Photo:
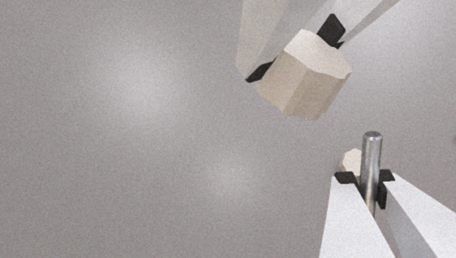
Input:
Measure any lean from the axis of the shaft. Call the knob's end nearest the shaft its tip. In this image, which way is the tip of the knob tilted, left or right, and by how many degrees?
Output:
Left, 29 degrees
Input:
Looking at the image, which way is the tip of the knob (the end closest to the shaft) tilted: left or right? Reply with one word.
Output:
left
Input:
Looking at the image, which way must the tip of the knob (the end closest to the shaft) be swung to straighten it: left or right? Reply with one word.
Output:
right
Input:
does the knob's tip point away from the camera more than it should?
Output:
yes
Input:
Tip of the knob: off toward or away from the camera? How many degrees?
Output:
Away, 8°
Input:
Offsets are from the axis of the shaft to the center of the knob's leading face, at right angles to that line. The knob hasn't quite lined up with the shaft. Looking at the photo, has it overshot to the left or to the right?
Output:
It has overshot to the left.
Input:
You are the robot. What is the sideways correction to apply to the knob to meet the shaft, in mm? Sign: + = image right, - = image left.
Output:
+26.6 mm
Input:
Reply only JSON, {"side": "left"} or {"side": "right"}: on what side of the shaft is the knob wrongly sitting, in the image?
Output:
{"side": "left"}
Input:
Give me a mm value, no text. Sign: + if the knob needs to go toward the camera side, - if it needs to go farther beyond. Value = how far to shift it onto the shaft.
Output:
11.3
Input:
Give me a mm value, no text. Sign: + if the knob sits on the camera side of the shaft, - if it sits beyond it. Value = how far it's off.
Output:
-11.3
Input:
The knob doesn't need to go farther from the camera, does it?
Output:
No, it doesn't.
